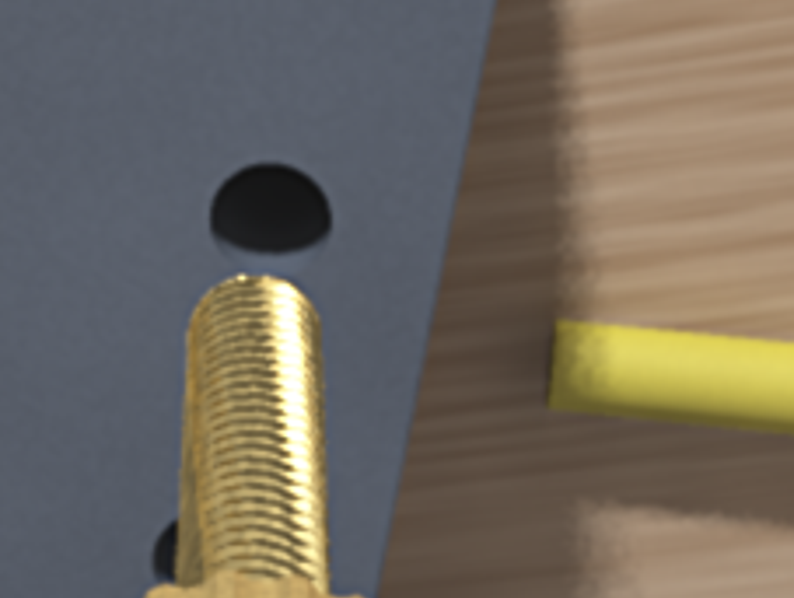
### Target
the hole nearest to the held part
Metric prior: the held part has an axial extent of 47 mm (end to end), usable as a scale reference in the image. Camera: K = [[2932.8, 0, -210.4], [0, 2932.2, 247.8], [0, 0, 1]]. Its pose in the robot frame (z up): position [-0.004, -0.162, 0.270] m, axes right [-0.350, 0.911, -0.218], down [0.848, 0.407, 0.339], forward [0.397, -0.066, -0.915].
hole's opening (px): (270, 220)
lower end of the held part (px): (254, 330)
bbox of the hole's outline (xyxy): [209, 162, 332, 277]
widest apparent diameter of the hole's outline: 123 px
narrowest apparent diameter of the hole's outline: 114 px
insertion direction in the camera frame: [0.22, -0.34, 0.92]
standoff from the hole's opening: 27 mm
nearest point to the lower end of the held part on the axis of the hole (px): (239, 369)
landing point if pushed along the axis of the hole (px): (283, 185)
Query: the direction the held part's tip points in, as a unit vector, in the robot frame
[-0.09, -0.11, -0.99]
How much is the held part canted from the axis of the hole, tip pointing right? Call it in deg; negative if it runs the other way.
-5
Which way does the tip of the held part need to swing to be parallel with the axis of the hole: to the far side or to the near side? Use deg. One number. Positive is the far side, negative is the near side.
6
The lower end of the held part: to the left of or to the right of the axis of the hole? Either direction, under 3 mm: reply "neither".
neither
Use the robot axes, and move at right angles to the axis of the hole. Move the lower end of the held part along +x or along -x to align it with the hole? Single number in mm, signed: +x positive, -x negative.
3
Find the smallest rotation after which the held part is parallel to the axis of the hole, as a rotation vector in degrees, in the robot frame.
[7, -5, 0]
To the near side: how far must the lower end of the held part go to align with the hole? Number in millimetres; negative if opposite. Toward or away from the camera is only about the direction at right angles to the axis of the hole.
-3
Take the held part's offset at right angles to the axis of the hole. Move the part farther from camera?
Yes
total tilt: 8°
